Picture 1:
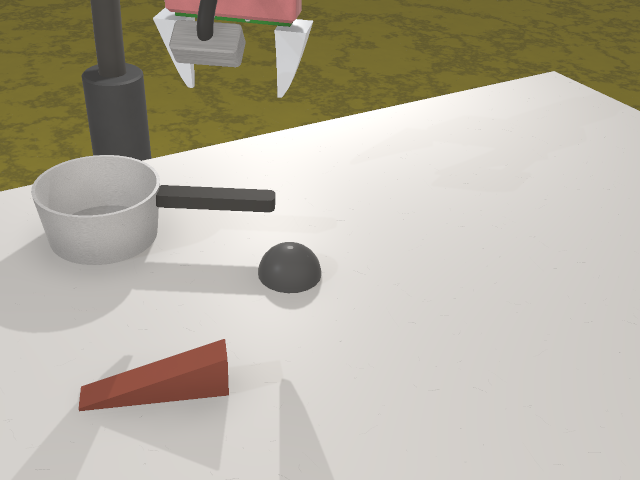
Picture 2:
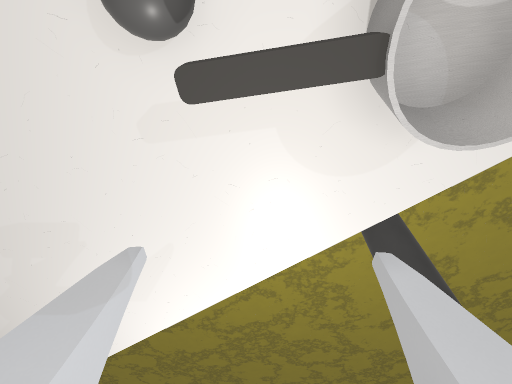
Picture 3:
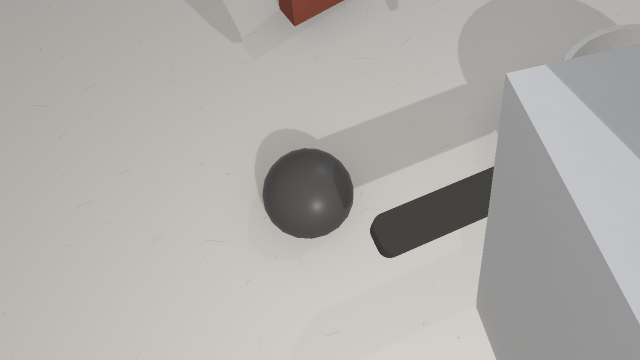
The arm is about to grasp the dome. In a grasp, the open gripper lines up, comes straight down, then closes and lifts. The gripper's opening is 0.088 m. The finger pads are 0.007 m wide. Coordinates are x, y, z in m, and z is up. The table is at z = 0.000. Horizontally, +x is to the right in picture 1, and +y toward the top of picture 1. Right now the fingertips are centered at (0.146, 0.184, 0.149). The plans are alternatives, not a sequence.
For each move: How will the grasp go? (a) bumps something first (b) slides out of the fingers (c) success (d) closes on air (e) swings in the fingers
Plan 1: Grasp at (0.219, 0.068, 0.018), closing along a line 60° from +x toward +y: b
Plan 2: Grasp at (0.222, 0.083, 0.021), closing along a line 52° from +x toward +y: b
